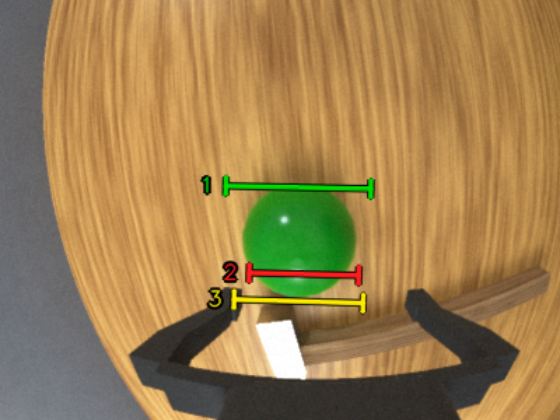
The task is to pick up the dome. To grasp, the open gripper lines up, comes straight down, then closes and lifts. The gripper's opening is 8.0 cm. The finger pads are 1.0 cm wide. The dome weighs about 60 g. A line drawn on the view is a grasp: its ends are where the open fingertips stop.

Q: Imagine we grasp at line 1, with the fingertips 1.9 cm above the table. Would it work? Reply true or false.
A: false
